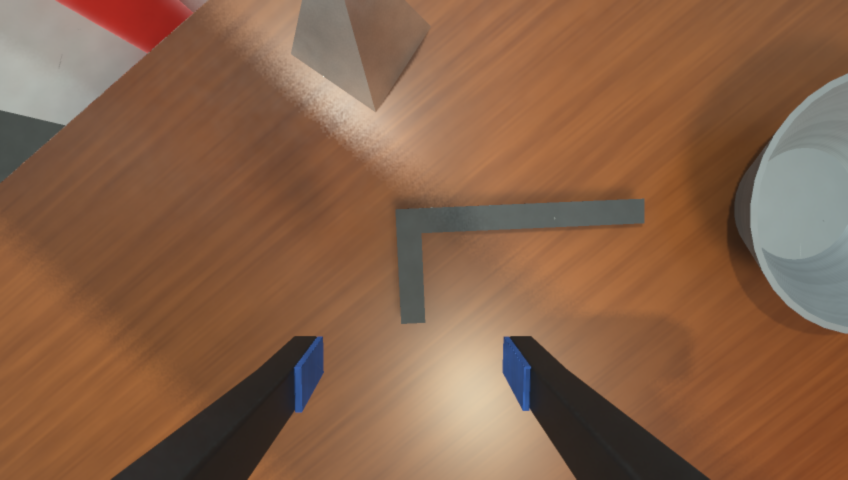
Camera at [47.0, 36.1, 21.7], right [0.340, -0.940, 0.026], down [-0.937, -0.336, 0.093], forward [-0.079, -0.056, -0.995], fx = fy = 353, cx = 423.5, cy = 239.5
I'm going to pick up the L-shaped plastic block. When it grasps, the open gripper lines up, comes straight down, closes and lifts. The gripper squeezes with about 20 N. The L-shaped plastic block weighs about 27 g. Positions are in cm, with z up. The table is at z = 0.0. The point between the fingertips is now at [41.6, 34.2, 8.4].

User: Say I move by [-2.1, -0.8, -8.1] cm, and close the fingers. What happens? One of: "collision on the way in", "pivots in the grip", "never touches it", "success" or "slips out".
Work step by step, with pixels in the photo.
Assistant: Open fingertips: [359, 335] and [471, 335]
Their height above the table: 0.3 cm
Way in: clear.
Between the pads: nothing. They close 0.3 cm to the side of it.
Answer: never touches it
